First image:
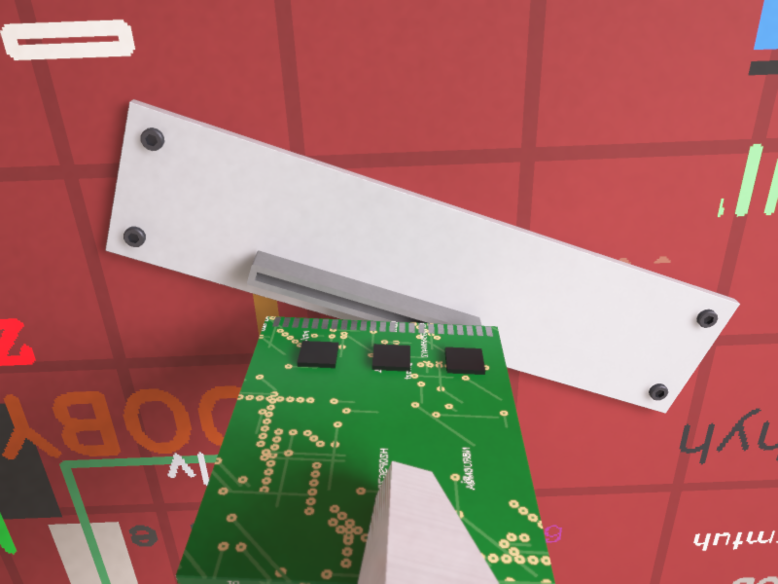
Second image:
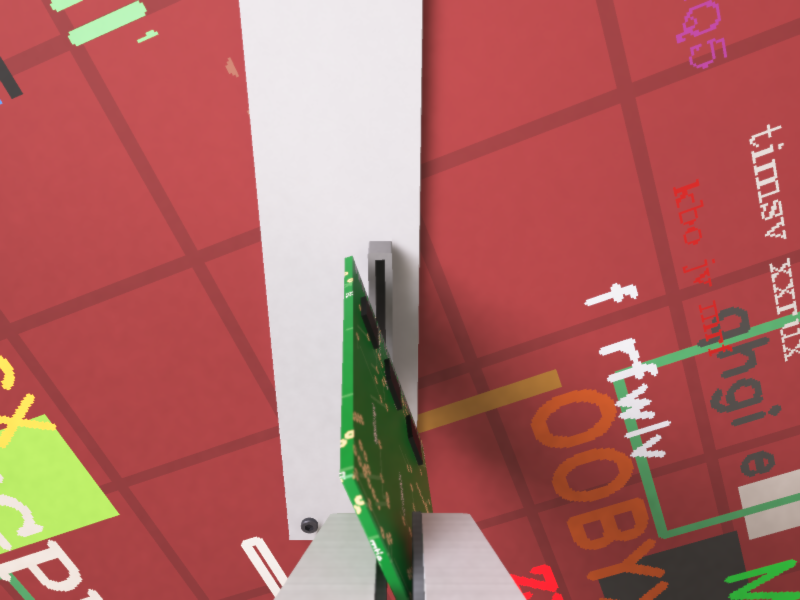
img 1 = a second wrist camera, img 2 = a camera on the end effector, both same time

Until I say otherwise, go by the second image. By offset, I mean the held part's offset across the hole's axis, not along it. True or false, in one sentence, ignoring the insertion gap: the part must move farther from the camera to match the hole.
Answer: True, it must move farther from the camera.
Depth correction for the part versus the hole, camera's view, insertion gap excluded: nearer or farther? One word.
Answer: farther
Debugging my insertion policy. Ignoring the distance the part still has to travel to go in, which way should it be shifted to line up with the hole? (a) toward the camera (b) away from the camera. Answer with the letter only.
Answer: b
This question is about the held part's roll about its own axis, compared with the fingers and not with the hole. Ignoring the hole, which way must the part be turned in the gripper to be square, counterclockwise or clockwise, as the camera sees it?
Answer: It must be turned clockwise in the gripper.
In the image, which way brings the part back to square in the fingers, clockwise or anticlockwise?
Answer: clockwise
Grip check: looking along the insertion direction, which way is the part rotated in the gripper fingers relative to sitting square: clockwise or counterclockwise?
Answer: Counterclockwise
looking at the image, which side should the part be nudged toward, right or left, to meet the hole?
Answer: left
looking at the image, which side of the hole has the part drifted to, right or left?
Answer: right
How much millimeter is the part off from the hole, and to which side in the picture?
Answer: 1 mm to the right
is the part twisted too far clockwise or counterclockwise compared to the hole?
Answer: counterclockwise
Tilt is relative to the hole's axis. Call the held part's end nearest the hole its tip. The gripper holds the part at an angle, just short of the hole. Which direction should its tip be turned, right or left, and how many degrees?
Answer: Right, 3 degrees
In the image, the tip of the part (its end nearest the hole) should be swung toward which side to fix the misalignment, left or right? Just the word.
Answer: right
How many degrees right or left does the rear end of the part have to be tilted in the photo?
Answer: 3° left.
